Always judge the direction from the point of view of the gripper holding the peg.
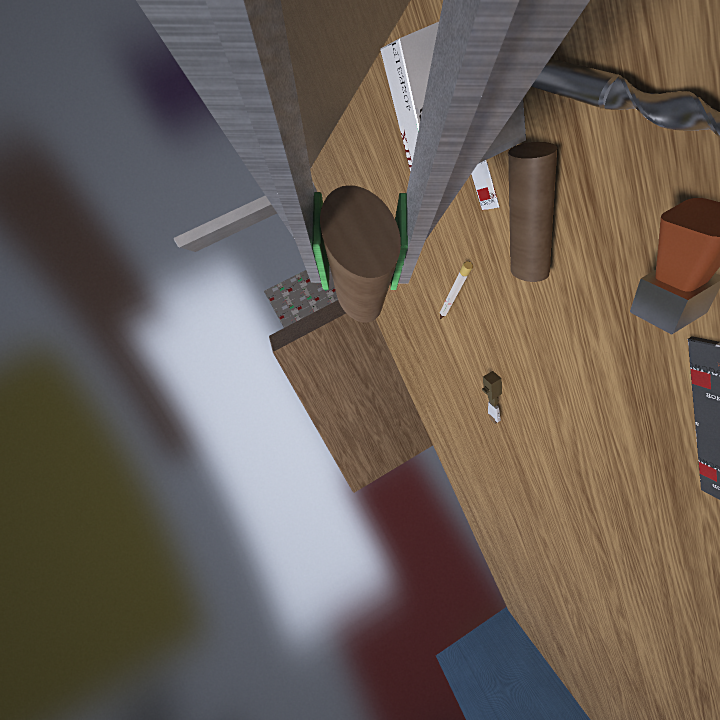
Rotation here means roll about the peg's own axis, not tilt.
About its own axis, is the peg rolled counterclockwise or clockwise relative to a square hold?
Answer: counterclockwise
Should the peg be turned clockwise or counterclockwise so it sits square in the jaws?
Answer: clockwise
